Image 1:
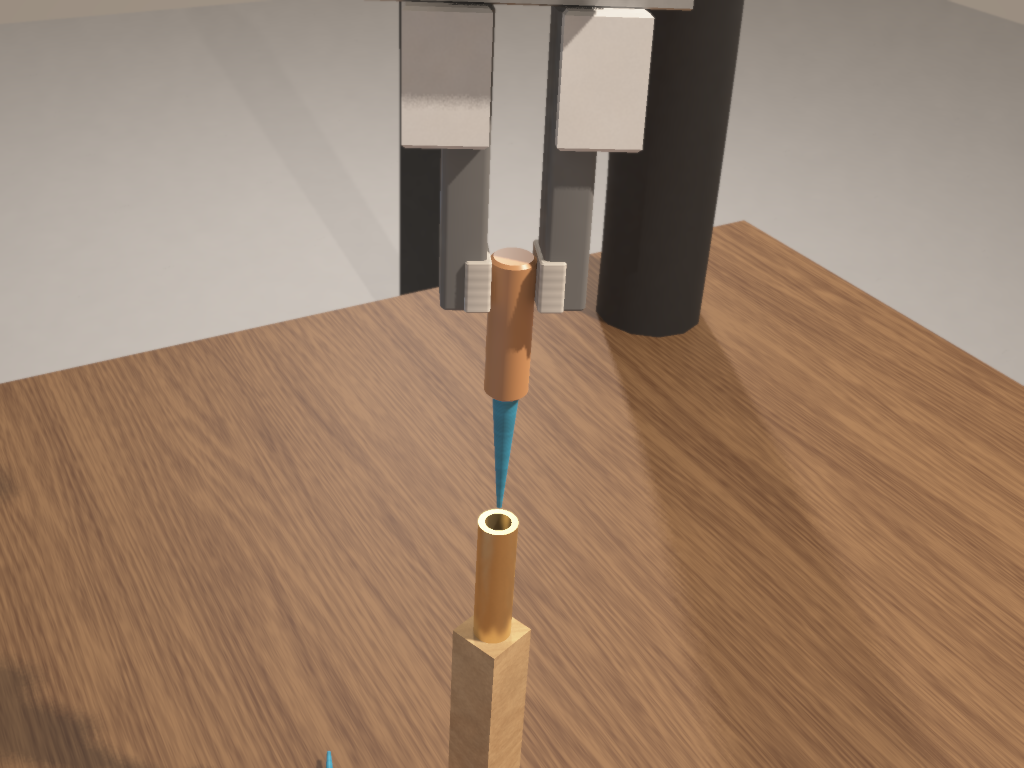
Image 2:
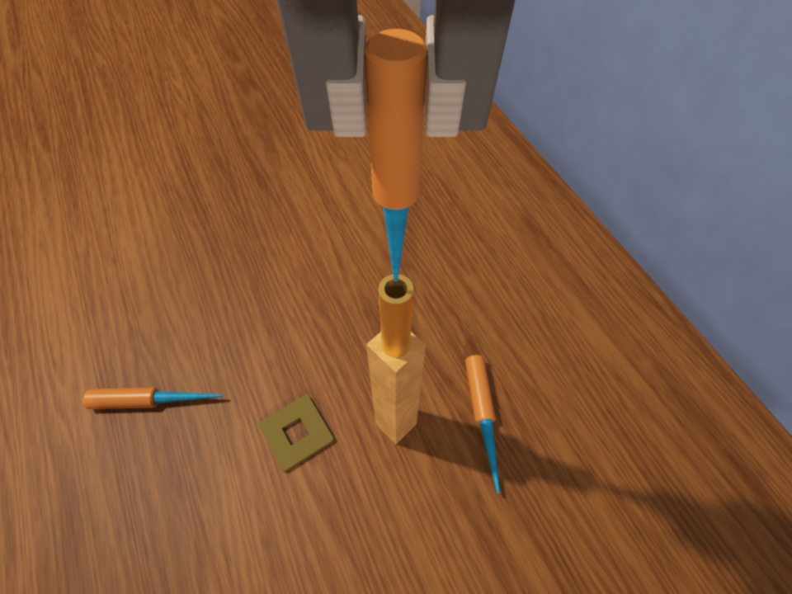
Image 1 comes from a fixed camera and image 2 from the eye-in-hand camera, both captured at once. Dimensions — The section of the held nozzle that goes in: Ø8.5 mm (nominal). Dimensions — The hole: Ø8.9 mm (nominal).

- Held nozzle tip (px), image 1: [499, 506]
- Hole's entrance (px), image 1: [498, 521]
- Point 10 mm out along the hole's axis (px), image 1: [499, 498]
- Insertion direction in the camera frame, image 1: [-0.05, 0.84, 0.53]
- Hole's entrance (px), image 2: [395, 288]
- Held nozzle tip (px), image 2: [395, 279]
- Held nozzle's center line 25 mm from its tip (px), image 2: [395, 237]
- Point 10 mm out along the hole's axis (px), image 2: [395, 274]
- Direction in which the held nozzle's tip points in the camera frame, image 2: [0.00, 0.52, 0.85]
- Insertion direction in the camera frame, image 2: [0.00, 0.52, 0.86]
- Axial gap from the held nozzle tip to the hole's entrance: 6 mm
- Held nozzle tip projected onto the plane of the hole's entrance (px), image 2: [395, 288]
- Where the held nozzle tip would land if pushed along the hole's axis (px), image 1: [498, 521]
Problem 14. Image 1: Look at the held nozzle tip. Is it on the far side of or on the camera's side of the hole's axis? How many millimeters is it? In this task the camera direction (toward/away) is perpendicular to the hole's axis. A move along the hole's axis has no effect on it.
0 mm
